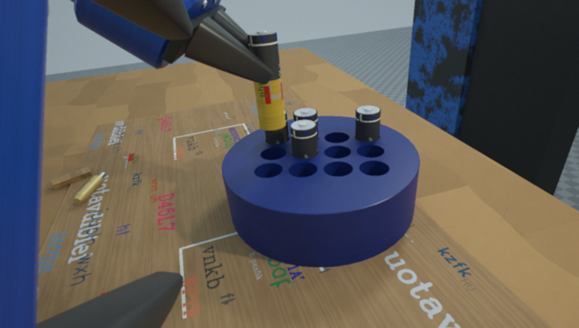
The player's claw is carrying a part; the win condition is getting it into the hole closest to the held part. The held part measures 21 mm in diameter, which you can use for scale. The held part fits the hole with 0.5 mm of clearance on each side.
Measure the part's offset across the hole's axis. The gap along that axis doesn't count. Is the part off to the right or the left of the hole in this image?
The right
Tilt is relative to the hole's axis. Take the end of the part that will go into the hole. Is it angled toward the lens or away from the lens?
Toward the lens
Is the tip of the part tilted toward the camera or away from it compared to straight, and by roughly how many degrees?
Toward the camera, 2.9°
